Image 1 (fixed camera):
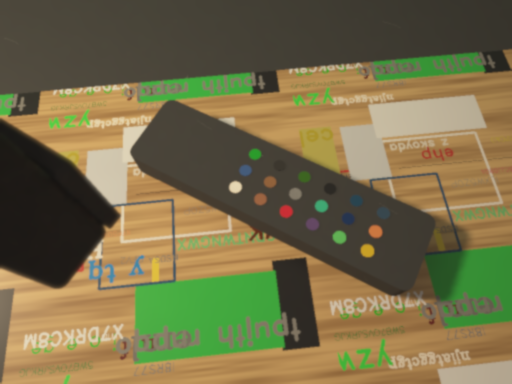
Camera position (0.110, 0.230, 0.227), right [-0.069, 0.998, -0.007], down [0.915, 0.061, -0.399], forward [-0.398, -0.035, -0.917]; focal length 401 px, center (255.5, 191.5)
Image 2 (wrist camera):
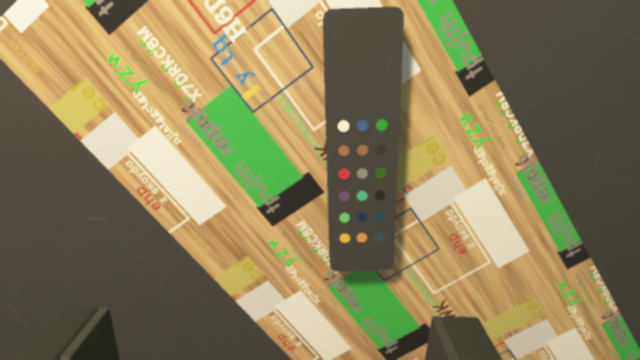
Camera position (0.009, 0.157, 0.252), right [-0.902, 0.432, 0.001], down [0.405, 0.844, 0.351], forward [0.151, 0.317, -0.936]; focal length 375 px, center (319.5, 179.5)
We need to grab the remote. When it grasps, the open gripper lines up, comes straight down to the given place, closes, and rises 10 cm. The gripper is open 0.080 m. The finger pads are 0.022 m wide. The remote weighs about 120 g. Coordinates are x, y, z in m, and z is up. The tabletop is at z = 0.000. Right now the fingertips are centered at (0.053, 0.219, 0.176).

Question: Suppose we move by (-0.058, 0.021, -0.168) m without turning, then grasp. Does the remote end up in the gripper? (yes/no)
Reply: no
